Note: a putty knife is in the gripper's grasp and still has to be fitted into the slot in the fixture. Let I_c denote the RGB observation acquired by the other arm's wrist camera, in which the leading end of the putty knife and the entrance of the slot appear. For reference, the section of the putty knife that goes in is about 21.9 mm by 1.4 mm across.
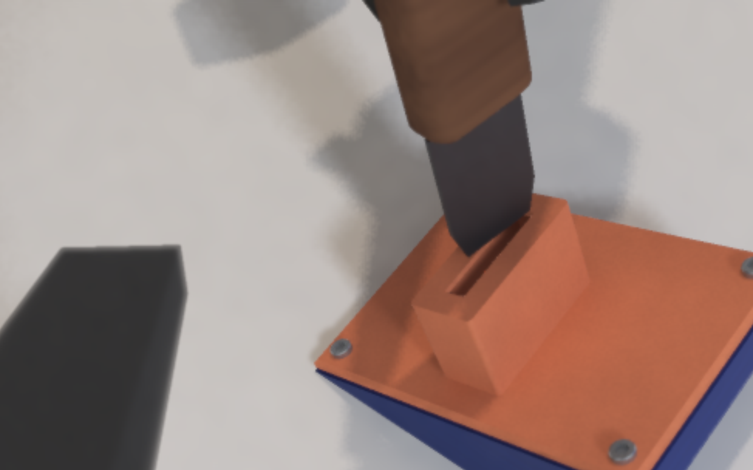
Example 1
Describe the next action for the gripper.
Swing the putty knife's tail end 5° left and 6° away from the camera, pivoting on its tip. Roll it 14° counterclockwise, as seen from its tail end. Shift the putty knife 3.0 mm left and 4.0 mm toward the camera. Then guide it straight in.

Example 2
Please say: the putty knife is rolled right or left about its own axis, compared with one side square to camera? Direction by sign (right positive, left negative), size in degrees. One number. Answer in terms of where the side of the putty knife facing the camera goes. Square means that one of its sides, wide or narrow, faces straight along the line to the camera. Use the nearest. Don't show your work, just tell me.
33

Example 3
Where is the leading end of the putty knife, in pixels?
(498, 233)

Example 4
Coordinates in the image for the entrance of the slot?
(489, 251)

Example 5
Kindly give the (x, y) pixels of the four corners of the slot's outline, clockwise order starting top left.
(514, 211), (529, 214), (463, 294), (448, 290)

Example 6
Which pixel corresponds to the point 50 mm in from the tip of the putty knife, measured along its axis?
(453, 24)

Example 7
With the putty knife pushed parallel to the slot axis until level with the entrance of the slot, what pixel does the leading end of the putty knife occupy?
(499, 235)

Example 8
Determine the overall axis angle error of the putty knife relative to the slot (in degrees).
8°
